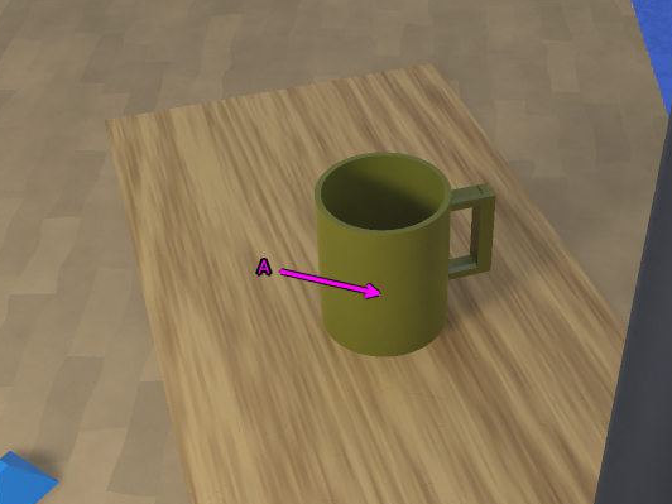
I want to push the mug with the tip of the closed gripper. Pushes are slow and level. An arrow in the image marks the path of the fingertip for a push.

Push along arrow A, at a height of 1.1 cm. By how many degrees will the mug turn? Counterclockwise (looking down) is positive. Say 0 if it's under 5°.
0
